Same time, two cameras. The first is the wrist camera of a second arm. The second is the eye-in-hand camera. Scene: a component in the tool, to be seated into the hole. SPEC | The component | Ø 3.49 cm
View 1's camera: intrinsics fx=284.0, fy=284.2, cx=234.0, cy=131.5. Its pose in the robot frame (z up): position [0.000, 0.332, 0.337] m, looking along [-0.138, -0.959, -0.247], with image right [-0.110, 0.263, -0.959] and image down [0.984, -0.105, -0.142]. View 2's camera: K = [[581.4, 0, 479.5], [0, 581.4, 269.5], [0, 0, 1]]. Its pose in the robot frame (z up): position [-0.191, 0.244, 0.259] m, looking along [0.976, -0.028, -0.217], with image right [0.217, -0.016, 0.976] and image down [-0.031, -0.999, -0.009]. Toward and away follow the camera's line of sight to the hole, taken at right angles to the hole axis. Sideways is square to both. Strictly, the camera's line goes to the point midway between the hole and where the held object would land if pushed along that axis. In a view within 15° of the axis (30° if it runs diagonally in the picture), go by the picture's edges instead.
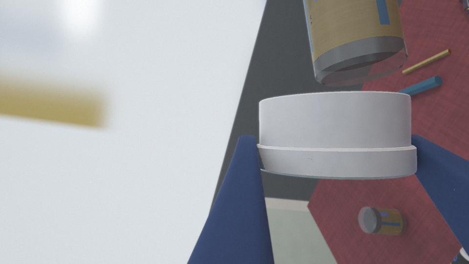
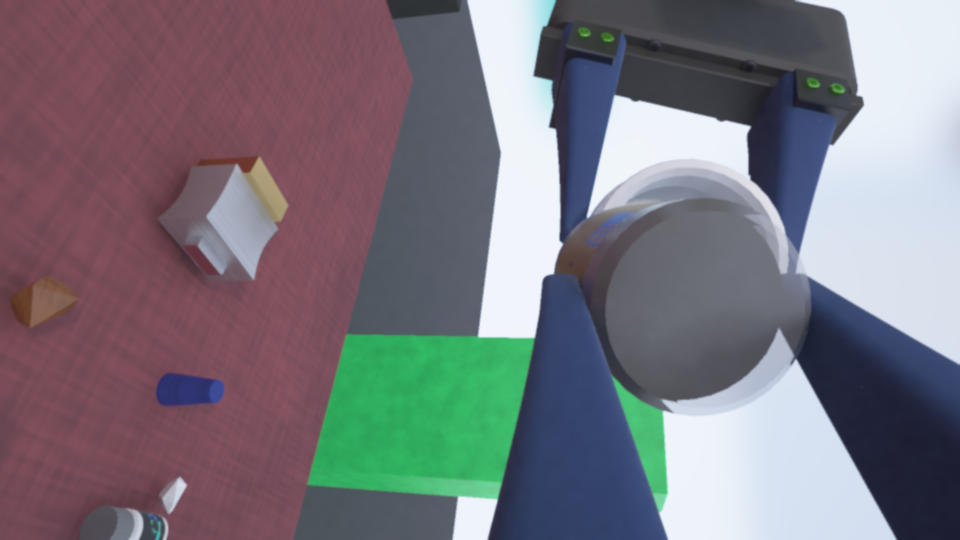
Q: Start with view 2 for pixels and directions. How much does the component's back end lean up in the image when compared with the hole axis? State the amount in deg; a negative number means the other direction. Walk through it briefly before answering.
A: Leading end at [623, 277]
50 mm back along its center line: [699, 308]
If it were straight, that would be at [678, 258]
The difference has a component of 50.1 px down in the image
At about 6.29 px/mm, that's 50.1 / 6.29 = 8.0 mm
Its back end leans asin(8.0 / 50) = 9° that way, so its leading end points up in the image
So: -9
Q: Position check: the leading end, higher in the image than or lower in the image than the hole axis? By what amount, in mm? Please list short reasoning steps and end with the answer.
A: Leading end at [623, 277], hole at [688, 253]
Gap along the axis ≈ 11.8 mm
Pushed straight in, it lands at [615, 280]
Its miss has a component of 27.0 px down in the image
Scale that way ≈ 3.77 px/mm
Offset = 27.0 / 3.77 = 7.2 mm
So: 7.2 mm lower
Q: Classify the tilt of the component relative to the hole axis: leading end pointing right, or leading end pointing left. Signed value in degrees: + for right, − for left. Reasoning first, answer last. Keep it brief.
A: Leading end at [623, 277]
50 mm back along its center line: [699, 308]
If it were straight, that would be at [678, 258]
The difference has a component of 20.3 px right
At about 6.43 px/mm, that's 20.3 / 6.43 = 3.2 mm
Its back end leans asin(3.2 / 50) = 4° that way, so its leading end points left
So: -4
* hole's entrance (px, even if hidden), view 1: [328, 100]
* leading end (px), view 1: [359, 74]
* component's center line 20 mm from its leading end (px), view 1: [351, 28]
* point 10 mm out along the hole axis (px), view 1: [328, 73]
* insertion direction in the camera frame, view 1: [0.01, 1.00, 0.00]
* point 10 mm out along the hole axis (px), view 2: [700, 249]
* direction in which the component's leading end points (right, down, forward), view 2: [0.01, -0.08, 1.00]
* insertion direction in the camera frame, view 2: [0.07, 0.08, 0.99]
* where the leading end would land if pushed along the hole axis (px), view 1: [360, 103]
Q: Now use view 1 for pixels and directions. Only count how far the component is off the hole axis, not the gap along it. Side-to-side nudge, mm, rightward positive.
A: -11.2 mm
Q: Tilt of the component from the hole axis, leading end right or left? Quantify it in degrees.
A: 8 degrees right
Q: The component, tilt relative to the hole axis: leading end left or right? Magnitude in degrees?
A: 8 degrees right
